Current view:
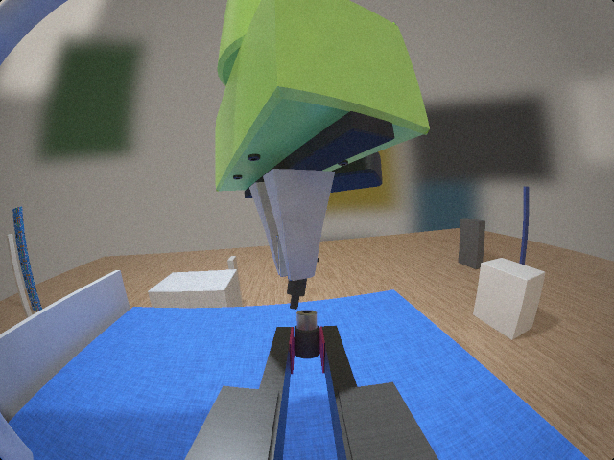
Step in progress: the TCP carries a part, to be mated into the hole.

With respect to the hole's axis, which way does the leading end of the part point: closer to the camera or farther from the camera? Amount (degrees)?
Hard to tell from this view: probably between 22.0° closer and 9.0° farther. A closer look or another angle would help.
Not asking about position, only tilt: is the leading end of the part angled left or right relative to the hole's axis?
Left
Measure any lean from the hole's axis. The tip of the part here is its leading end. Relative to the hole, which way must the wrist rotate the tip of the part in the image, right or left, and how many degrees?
Right, 8.3 degrees
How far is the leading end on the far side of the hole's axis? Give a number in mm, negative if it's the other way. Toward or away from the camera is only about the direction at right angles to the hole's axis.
-2.8
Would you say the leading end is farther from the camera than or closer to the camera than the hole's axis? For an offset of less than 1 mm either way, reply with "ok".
Closer
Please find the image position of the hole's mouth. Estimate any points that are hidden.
[306, 312]
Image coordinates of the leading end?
[293, 308]
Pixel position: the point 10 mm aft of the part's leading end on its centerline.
[296, 289]
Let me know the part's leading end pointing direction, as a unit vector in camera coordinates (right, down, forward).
[-0.14, 0.99, -0.10]
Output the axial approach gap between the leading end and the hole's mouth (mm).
2.8 mm
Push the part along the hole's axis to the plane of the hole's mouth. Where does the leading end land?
[293, 313]
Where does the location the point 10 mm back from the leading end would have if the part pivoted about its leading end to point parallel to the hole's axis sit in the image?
[293, 288]
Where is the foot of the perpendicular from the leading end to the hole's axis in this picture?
[306, 306]
